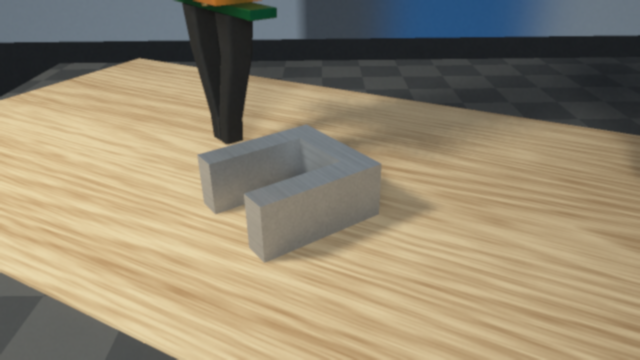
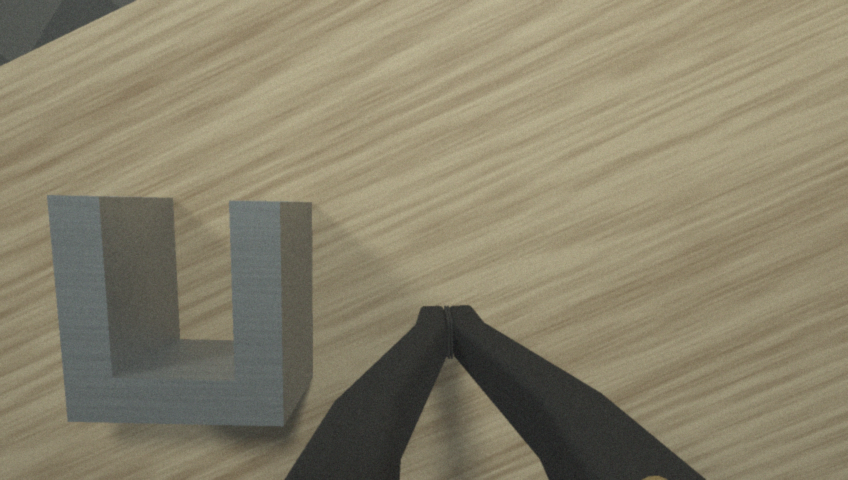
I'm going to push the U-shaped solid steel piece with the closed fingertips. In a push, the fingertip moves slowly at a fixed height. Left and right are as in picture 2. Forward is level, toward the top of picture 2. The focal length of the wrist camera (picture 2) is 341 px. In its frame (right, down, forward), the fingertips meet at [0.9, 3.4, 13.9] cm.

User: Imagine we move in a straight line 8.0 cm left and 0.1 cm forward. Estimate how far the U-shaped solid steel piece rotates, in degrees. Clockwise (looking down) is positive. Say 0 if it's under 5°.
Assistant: 0
